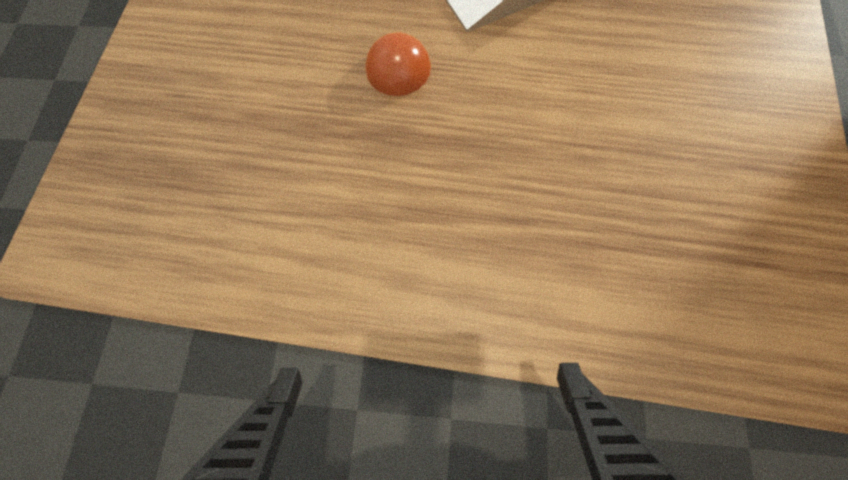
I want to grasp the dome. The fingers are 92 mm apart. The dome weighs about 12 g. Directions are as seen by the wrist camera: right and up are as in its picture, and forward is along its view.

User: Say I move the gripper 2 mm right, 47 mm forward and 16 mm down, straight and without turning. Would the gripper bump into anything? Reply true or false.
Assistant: false
